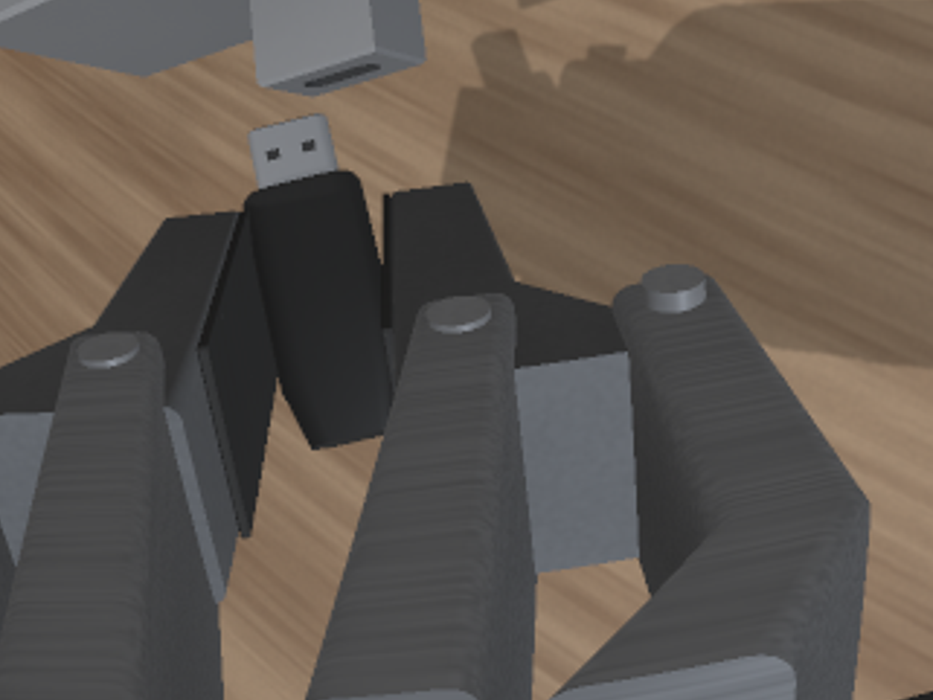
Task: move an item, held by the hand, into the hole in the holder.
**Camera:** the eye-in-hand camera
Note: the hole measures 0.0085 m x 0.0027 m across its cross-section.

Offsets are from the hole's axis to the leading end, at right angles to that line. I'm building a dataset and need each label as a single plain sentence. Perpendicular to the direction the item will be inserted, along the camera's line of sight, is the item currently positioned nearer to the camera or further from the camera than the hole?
It is positioned further from the camera.
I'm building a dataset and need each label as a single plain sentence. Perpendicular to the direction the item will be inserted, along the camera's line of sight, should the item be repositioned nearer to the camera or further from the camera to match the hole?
It should be repositioned nearer to the camera.
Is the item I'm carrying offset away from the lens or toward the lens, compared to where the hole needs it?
It's offset away from the lens.
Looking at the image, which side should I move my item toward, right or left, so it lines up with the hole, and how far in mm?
Right, 5.8 mm
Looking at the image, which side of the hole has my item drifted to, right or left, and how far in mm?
Left, 5.8 mm
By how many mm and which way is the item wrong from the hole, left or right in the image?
5.8 mm left
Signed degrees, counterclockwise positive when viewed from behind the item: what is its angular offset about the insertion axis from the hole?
-32.3
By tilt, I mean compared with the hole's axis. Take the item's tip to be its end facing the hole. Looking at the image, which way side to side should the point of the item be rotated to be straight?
Right
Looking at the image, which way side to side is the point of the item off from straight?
Left
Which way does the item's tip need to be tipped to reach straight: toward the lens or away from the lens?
Toward the lens, by 9.9°.
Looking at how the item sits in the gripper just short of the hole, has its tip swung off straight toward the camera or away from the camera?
Its tip has swung 9.9° away from the camera.
